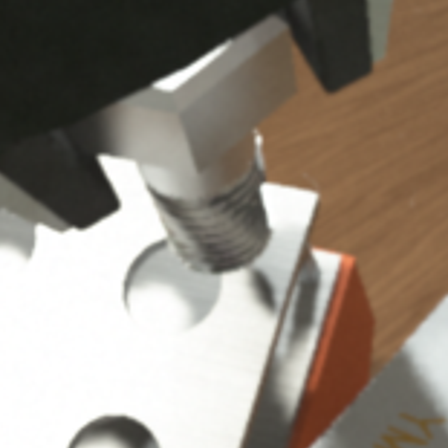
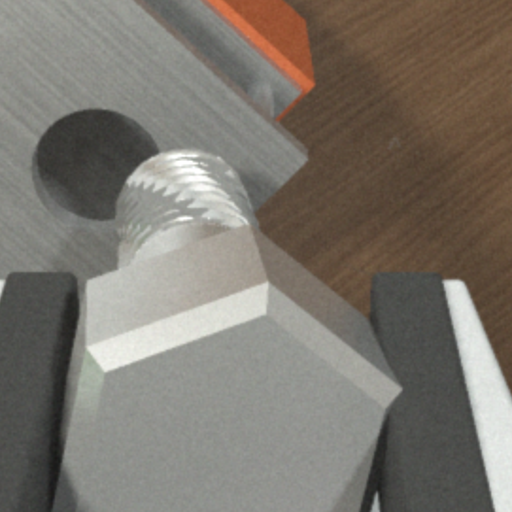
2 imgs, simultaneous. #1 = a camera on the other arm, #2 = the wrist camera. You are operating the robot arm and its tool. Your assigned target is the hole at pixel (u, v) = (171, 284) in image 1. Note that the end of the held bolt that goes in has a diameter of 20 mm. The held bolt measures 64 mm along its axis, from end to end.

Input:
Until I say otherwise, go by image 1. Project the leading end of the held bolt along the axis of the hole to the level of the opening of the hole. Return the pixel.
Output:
(237, 253)
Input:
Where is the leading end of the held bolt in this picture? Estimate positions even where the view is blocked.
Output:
(220, 228)
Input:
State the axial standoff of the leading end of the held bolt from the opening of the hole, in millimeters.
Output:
12.5 mm
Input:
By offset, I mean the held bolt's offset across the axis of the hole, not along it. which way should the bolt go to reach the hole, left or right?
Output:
left
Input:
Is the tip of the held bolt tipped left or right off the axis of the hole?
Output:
left
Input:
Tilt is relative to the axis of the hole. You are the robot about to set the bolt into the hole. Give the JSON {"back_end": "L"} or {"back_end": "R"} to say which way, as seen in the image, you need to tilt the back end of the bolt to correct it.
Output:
{"back_end": "L"}
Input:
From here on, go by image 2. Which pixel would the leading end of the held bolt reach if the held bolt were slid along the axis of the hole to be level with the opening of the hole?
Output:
(187, 177)
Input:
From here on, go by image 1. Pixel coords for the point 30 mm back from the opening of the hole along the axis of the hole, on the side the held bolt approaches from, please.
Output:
(117, 225)
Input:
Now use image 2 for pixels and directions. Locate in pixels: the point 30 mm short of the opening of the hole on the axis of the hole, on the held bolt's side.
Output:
(67, 256)
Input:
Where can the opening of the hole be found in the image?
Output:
(97, 171)
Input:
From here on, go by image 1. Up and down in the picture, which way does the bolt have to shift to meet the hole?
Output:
Down
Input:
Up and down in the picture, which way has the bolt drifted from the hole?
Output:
Up
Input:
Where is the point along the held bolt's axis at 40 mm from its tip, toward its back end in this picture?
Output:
(182, 101)
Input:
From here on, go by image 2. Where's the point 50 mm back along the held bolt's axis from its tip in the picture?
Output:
(216, 389)
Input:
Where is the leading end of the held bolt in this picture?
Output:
(182, 210)
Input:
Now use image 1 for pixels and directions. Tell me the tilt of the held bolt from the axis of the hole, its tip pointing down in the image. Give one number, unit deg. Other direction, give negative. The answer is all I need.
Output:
+5
